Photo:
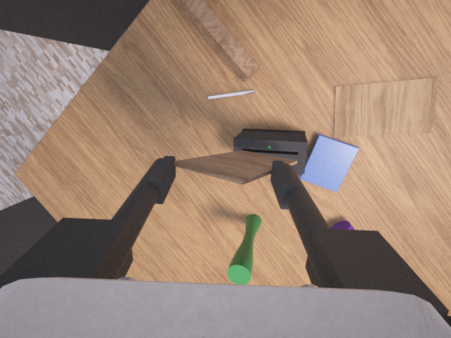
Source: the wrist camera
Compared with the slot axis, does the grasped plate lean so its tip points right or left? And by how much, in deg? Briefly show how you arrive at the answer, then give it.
Tip at x=267, y=156
50 mm back along its center line: x=235, y=164
If it were straight, that would be at x=260, y=177
The difference has a component of 26.8 px left
At about 1.61 px/mm, that's 26.8 / 1.61 = 16.6 mm
Its rear end leans asin(16.6 / 50) = 19° that way, so its tip points right
Answer: right, 19°
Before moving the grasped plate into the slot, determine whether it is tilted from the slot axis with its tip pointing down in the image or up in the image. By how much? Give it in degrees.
down, 7°
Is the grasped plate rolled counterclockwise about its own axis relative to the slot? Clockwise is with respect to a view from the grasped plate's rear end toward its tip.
no
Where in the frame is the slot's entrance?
x=269, y=151
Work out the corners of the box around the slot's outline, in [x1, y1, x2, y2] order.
[241, 148, 298, 155]
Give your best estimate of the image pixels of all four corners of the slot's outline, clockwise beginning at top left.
x=241, y=148, x=298, y=152, x=298, y=155, x=241, y=151
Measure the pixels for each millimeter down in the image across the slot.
1.1
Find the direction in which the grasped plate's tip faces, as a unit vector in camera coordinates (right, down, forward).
[0.55, -0.14, 0.82]
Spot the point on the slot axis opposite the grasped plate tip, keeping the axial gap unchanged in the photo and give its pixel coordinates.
x=267, y=156
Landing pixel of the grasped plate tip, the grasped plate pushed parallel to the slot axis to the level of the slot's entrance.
x=269, y=151
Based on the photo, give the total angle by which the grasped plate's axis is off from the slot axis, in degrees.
21°
